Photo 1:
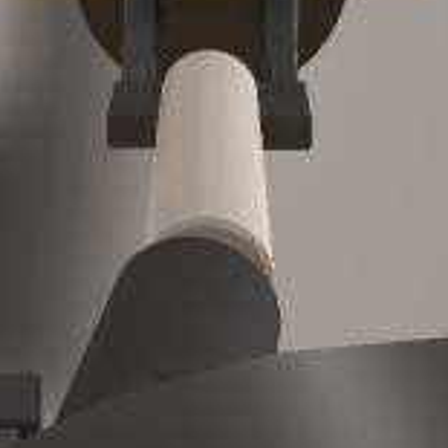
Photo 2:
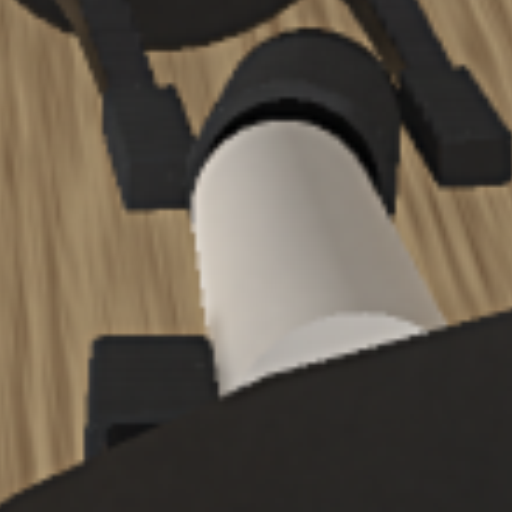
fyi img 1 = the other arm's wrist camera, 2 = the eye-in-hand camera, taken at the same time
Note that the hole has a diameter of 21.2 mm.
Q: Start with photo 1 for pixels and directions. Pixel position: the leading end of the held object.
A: (207, 280)

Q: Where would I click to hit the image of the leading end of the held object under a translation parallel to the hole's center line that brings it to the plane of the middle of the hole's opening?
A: (196, 314)

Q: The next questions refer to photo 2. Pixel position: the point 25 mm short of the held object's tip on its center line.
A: (298, 260)

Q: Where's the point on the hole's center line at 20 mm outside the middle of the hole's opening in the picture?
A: (278, 225)

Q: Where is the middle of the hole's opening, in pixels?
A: (290, 187)

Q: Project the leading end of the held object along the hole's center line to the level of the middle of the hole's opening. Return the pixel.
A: (288, 188)

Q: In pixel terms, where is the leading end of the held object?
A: (282, 209)

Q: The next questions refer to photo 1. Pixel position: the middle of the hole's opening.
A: (195, 313)

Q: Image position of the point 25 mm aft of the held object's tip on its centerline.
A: (207, 213)
